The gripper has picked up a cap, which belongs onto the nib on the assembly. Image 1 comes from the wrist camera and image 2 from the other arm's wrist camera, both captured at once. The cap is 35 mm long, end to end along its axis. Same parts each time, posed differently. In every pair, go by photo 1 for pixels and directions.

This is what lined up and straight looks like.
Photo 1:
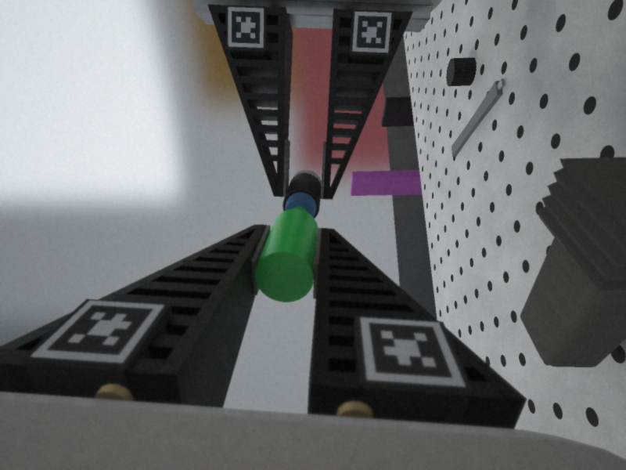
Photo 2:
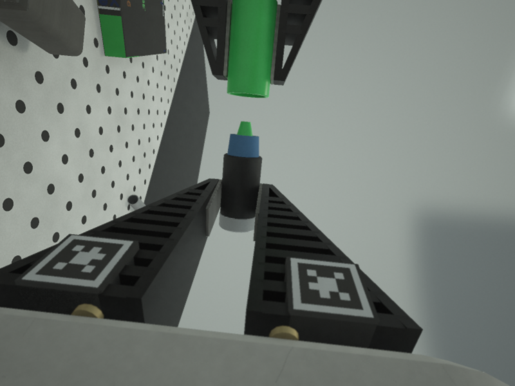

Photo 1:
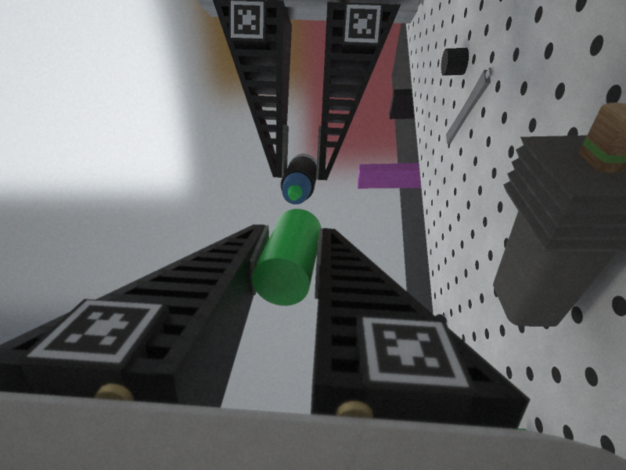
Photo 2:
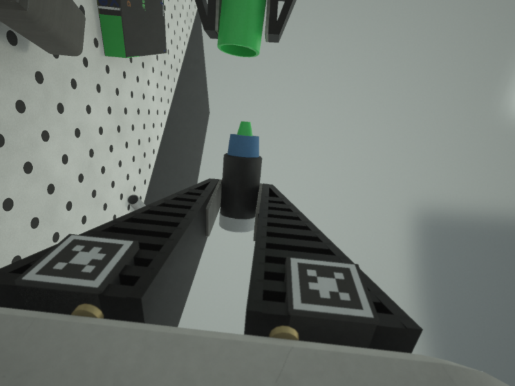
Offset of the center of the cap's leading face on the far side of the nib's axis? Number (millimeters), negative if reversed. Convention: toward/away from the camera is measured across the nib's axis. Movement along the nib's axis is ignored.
1.4

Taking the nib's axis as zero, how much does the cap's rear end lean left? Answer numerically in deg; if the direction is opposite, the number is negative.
2

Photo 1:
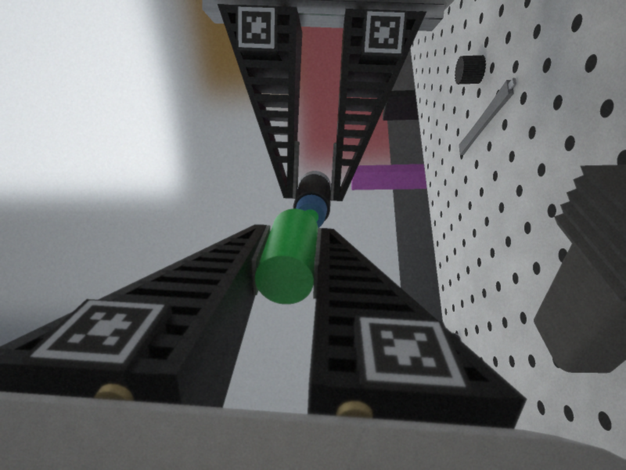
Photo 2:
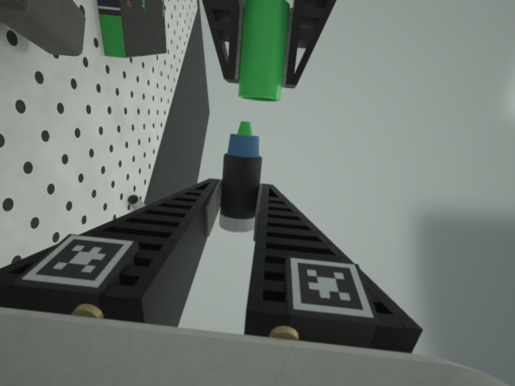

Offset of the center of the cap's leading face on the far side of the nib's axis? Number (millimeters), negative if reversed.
-0.4

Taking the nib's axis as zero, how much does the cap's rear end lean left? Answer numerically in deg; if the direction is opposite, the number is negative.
0

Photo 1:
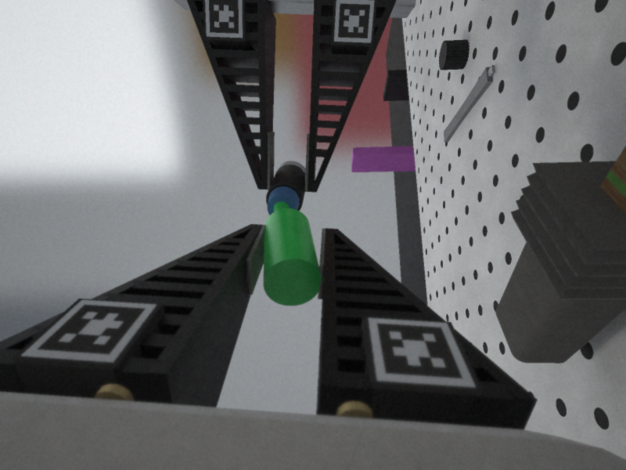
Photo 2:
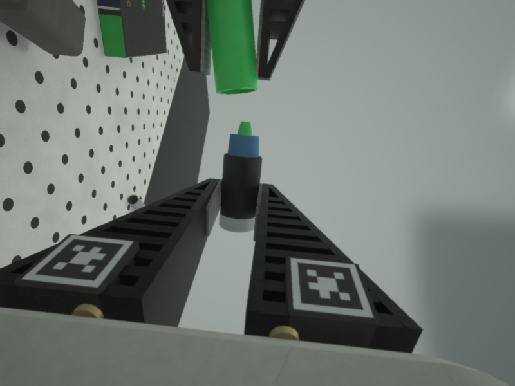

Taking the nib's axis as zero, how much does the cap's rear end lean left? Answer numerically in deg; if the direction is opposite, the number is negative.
-9

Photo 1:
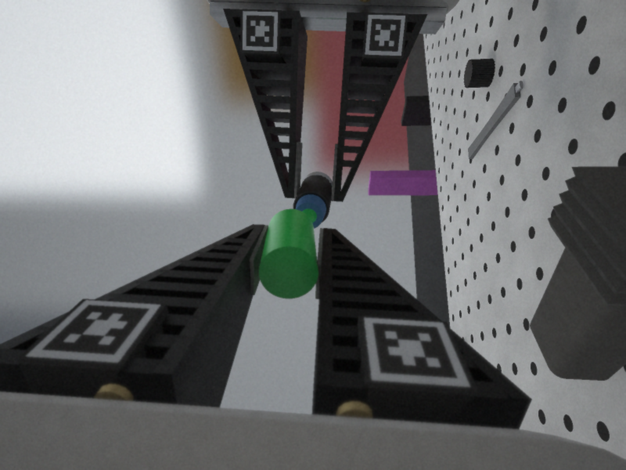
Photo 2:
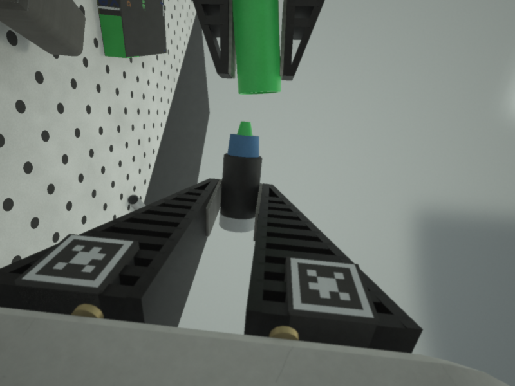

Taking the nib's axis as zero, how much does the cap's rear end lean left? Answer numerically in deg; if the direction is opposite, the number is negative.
-7

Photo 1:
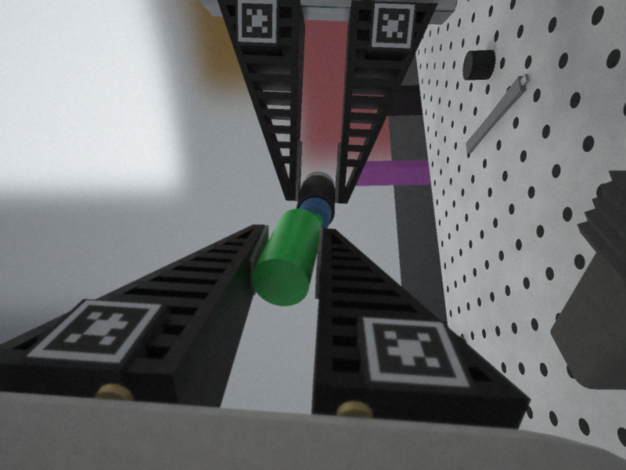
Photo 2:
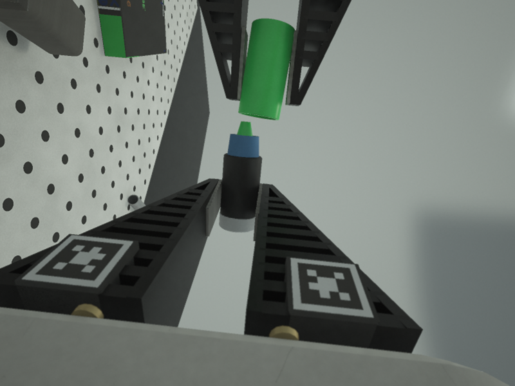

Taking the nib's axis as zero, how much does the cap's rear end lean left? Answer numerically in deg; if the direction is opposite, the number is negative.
4
